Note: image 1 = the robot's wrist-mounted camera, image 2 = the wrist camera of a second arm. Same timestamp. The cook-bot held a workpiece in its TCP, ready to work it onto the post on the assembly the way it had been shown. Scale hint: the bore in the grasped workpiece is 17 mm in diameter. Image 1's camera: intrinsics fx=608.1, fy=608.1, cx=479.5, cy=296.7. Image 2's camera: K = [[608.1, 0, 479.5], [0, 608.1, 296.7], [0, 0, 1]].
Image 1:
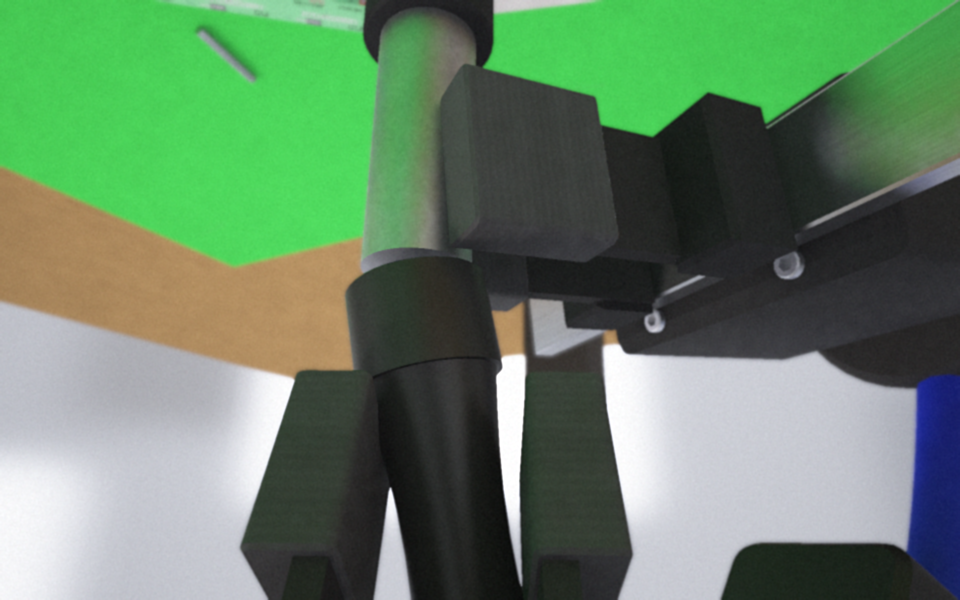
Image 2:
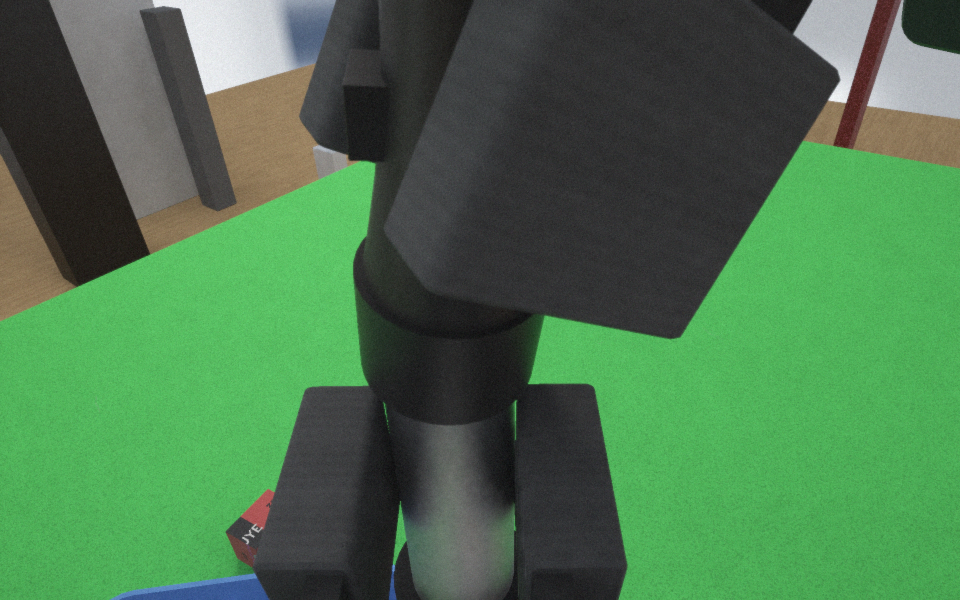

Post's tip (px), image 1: (416, 270)
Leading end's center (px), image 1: (415, 287)
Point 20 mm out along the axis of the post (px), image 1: (409, 403)
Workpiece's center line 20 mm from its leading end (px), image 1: (437, 419)
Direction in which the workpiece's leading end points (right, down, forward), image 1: [-0.19, -0.91, 0.36]
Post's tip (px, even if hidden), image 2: (448, 370)
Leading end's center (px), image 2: (447, 353)
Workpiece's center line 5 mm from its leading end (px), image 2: (449, 326)
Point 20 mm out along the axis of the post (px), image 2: (437, 227)
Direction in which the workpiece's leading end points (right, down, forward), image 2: [-0.08, 0.71, 0.70]
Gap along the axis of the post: 2.7 mm
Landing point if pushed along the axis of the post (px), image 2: (449, 370)
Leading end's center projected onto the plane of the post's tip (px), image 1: (416, 270)
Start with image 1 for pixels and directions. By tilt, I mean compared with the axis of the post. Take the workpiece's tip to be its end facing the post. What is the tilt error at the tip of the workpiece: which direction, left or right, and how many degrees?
Left, 11°
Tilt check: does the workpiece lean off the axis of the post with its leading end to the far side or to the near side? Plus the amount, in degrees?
3° to the far side
